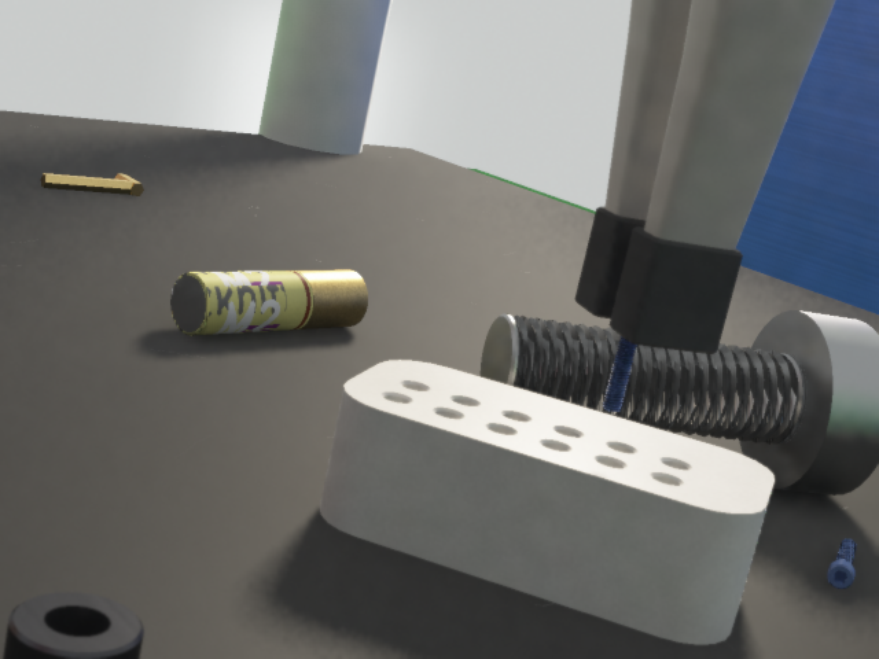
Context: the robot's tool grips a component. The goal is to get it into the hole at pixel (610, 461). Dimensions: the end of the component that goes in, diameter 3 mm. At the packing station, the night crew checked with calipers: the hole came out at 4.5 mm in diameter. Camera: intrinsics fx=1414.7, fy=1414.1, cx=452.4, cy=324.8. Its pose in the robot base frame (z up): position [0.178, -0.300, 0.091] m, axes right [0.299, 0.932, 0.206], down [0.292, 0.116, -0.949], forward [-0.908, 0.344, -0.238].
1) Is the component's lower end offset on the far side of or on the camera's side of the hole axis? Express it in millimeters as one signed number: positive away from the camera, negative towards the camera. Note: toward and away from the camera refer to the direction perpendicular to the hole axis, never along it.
3.3

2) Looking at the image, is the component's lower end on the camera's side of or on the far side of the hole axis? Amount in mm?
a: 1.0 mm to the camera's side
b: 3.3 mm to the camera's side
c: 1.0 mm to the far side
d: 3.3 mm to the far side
d

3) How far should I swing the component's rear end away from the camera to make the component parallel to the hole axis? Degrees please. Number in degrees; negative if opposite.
1

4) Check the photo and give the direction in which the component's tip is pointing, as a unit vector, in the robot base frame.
[-0.02, 0.00, -1.00]

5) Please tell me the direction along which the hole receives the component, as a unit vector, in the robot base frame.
[0.00, 0.00, -1.00]

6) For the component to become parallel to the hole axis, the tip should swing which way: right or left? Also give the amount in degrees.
right, 1°

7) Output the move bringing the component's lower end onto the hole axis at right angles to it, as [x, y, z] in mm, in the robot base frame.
[3.8, 0.2, 0.0]

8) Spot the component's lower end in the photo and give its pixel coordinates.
(611, 408)

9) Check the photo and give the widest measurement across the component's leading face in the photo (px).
19 px

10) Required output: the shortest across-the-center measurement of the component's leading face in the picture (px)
5 px

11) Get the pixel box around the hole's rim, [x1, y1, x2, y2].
[596, 456, 624, 467]

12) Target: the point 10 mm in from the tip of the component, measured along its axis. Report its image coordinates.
(626, 350)

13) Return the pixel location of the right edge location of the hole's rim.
(624, 465)

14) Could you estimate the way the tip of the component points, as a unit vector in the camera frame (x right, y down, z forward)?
[-0.21, 0.94, 0.26]

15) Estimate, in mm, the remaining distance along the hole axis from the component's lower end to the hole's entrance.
7.5 mm

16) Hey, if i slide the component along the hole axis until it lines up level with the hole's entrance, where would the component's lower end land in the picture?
(600, 452)

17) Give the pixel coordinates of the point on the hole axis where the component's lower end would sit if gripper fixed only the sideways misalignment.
(621, 417)

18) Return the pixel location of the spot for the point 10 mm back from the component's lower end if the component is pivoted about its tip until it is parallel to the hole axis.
(625, 349)
